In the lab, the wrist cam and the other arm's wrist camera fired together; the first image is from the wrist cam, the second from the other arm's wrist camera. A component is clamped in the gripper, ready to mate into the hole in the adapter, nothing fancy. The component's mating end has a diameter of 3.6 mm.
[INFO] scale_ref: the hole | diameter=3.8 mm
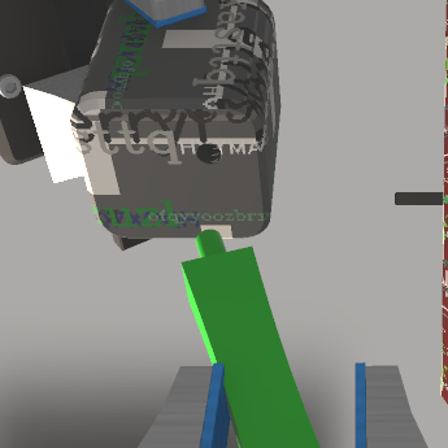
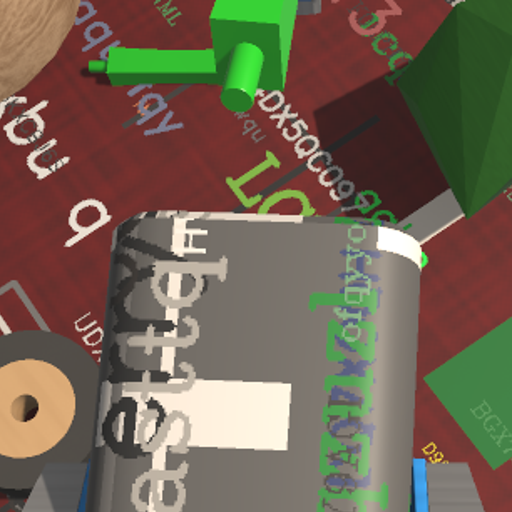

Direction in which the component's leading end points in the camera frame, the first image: [-0.32, -0.75, 0.58]
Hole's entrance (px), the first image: (209, 153)
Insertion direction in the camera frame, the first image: [-0.01, -0.74, 0.67]
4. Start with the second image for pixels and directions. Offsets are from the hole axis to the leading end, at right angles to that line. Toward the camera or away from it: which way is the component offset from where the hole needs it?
Away
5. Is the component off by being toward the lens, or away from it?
Away from the lens, 2.8 mm.
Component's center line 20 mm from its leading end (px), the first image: (244, 348)
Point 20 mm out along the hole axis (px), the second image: (253, 107)
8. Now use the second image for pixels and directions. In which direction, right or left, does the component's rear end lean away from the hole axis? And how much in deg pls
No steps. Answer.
7° right
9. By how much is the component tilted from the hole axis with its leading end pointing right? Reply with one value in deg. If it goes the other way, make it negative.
-7
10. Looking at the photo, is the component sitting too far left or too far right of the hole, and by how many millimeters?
Too far left, 1.8 mm
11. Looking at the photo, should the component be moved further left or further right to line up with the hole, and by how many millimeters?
Further right, 1.8 mm
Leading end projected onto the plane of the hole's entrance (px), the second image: (220, 297)
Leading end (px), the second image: (236, 100)
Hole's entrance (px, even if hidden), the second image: (239, 289)
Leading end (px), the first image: (208, 238)
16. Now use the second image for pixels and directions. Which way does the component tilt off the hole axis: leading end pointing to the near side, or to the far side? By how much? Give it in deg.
18° to the near side
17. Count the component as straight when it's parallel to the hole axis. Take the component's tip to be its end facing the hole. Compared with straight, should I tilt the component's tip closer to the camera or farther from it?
Farther from the camera.
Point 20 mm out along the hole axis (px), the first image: (193, 240)
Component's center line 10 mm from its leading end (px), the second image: (252, 36)
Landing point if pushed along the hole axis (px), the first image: (223, 141)
